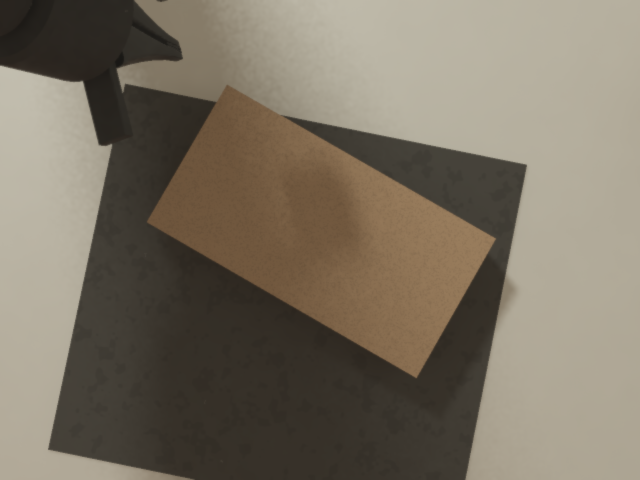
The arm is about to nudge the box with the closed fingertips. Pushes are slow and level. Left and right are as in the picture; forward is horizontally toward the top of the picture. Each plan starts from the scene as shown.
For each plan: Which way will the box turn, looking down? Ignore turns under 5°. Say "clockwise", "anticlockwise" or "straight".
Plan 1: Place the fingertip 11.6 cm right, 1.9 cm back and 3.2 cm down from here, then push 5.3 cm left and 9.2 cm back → anticlockwise
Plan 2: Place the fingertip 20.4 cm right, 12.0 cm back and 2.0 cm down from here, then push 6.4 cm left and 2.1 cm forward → anticlockwise
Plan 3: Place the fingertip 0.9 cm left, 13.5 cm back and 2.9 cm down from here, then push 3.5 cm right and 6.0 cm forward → clockwise
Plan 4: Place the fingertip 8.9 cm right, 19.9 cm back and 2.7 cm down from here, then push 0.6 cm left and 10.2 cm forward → straight
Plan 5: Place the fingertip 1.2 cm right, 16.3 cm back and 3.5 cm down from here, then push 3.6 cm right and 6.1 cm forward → clockwise
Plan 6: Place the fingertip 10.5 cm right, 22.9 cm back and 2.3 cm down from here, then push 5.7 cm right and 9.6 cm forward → anticlockwise
